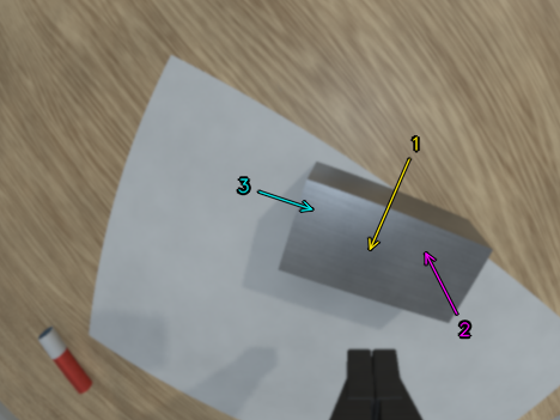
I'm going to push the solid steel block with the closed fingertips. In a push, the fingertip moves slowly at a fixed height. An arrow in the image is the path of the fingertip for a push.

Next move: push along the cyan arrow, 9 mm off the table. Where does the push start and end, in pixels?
From (259, 191) to (311, 209)

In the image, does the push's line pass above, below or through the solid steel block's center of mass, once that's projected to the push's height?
Through it

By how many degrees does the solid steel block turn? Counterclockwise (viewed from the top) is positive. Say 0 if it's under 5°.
0
